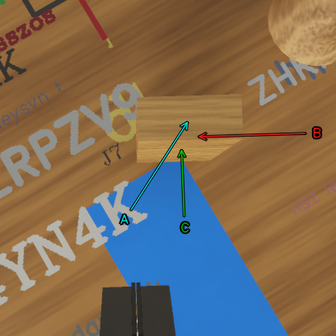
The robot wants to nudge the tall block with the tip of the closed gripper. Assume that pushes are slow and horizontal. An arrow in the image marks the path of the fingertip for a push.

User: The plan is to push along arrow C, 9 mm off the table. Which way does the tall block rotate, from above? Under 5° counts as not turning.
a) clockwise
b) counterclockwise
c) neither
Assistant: b
